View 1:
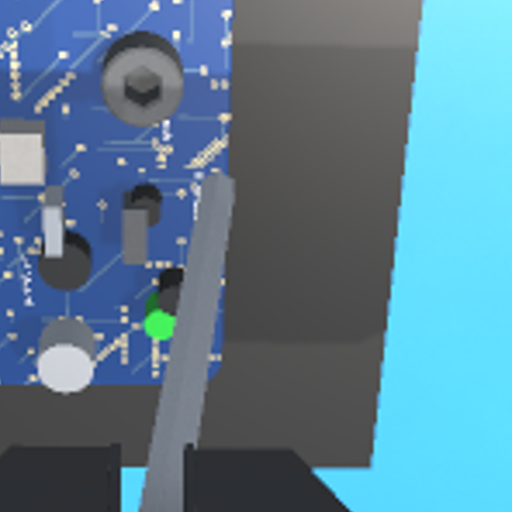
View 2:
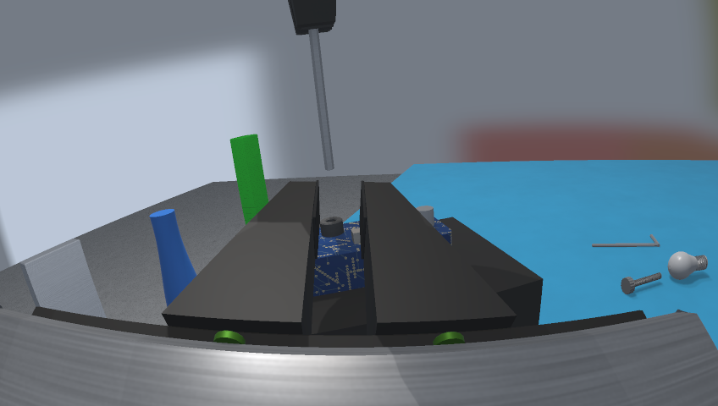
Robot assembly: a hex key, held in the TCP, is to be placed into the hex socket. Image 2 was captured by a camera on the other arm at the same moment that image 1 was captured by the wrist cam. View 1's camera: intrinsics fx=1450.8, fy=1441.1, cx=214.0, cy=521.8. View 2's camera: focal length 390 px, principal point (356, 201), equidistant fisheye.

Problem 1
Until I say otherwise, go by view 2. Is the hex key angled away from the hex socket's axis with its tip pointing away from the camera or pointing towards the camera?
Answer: Away
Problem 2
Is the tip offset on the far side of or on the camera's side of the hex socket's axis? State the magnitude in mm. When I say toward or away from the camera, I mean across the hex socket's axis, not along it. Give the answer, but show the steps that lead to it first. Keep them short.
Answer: View 2: tip at (329, 169), hex socket at (330, 220)
View 1: tip at (218, 187), hex socket at (142, 89)
Let g be the gap along the axis, d the offset away from view 2's camera, and s the offset to the right in view 2
s ≈ 2.4 mm
In view 2 it looks 20.5 mm out along the axis: 0.96 g + 0.3 d = 20.5
In view 1 it looks 8.1 mm across the axis (right is positive): 1.0 d - 0.05 s = 8.1
Solving: g = 18.8 mm, d = 8.2 mm
=> Far side, 8.2 mm
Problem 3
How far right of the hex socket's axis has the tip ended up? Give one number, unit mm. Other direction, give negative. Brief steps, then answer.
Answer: Tip at (329, 169), hex socket at (330, 220)
Gap along the axis ≈ 18.9 mm
Pushed straight in, it lands at (335, 213)
Its miss has a component of 5.9 px right
Scale that way ≈ 2.45 px/mm
Offset = 5.9 / 2.45 = 2.4 mm
=> 2.4
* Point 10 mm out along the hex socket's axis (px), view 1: (141, 123)
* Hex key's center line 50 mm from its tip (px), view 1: (170, 466)
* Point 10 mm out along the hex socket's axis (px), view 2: (327, 195)
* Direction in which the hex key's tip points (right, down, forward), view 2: [0.10, 0.93, 0.36]
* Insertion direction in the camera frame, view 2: [0.12, 0.96, 0.26]
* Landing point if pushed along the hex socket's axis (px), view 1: (213, 116)
